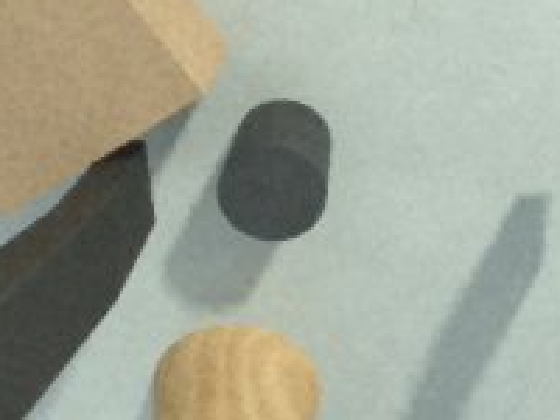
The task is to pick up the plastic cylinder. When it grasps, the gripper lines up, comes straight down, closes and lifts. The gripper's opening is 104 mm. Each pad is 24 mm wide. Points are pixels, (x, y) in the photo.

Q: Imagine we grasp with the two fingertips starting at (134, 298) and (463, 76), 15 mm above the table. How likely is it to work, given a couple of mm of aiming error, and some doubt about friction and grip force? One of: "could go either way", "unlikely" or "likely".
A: likely
